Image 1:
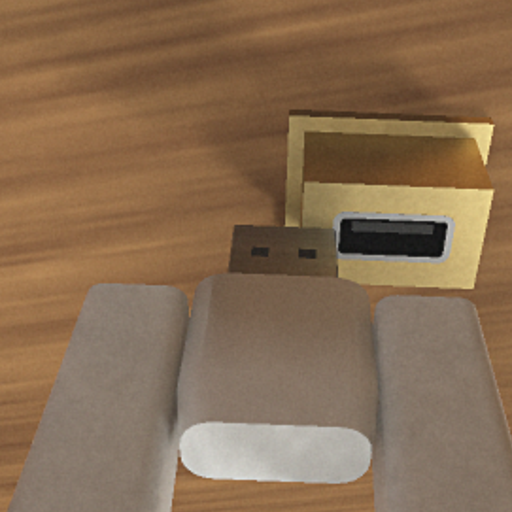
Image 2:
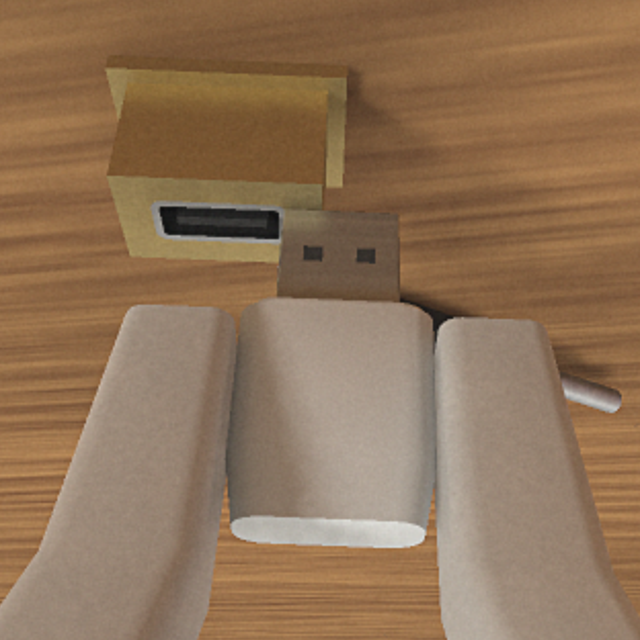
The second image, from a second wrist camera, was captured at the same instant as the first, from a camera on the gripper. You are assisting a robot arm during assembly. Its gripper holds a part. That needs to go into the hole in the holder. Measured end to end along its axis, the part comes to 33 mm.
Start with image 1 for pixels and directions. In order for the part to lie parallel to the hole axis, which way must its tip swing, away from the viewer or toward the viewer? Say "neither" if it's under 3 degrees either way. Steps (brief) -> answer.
If it were straight, the part would be seen about 33° from end-on
It's seen about 33° from end-on
Its rear end leans 33 - 33 = 0°
Answer: neither

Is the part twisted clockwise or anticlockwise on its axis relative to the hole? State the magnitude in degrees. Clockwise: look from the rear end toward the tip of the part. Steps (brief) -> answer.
Across its tip, its midline runs from [233, 239] to [334, 243]
Matched to the hole, that would run from [233, 239] to [334, 243]
So it's rolled about 0°
Answer: 0 degrees

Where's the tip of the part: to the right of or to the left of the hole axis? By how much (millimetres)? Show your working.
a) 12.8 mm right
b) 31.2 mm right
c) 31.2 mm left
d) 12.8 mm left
Tip at [284, 241], hole at [392, 237]
Gap along the axis ≈ 0.2 mm
Pushed straight in, it lands at [284, 240]
Its miss has a component of 108.0 px to the left
Scale that way ≈ 8.46 px/mm
Offset = 108.0 / 8.46 = 12.8 mm
Answer: d

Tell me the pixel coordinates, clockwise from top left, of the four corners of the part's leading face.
[233, 223], [336, 227], [333, 259], [233, 255]

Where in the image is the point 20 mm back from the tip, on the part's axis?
[279, 352]

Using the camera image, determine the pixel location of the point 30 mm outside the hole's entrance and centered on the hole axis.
[419, 422]

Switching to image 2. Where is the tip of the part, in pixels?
[340, 222]

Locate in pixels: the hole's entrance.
[220, 222]

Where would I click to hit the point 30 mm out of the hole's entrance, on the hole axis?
[185, 492]

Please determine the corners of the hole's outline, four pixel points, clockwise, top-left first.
[157, 205], [279, 210], [280, 239], [164, 234]

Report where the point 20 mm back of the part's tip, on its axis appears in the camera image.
[333, 393]

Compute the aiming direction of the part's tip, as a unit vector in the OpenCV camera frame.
[0.03, -0.84, 0.54]

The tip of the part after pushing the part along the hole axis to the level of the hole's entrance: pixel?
[340, 221]
